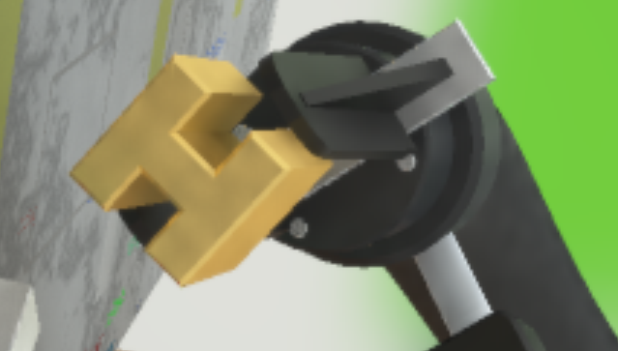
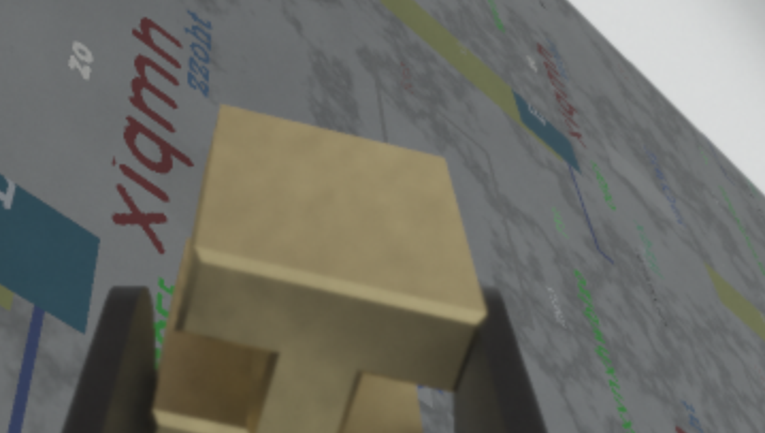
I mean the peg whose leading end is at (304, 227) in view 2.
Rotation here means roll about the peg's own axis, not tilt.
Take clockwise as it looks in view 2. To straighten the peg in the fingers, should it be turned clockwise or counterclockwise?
Counterclockwise

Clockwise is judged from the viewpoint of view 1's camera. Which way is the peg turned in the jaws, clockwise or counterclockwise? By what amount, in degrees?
15 degrees counterclockwise

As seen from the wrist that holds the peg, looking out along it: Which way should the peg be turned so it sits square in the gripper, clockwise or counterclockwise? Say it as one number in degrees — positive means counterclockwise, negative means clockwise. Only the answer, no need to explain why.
15

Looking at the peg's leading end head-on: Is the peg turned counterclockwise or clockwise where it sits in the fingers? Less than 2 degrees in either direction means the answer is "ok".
Counterclockwise
